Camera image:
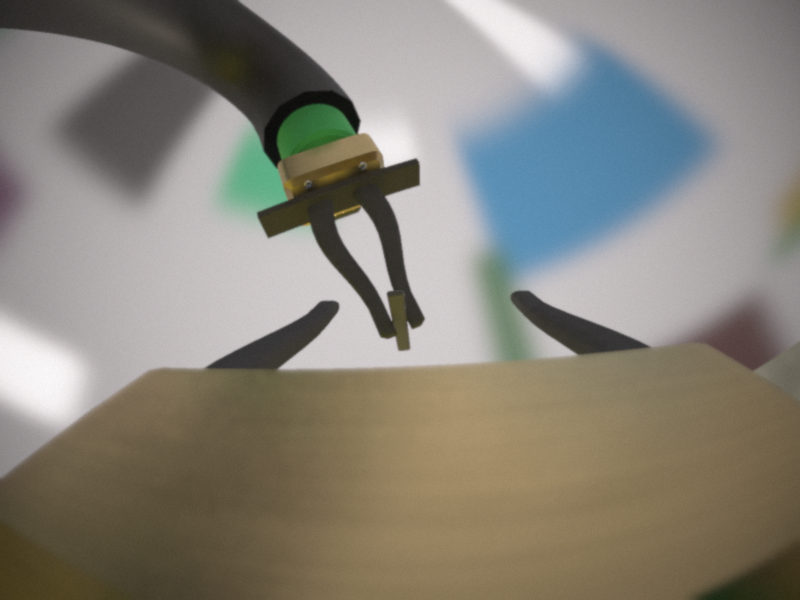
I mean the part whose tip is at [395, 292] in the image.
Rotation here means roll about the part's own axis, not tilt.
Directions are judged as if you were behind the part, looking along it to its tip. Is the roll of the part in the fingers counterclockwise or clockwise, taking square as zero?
counterclockwise
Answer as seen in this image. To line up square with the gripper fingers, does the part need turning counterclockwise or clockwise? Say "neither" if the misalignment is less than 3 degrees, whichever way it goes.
counterclockwise
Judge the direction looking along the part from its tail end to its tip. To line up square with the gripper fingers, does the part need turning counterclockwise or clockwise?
clockwise
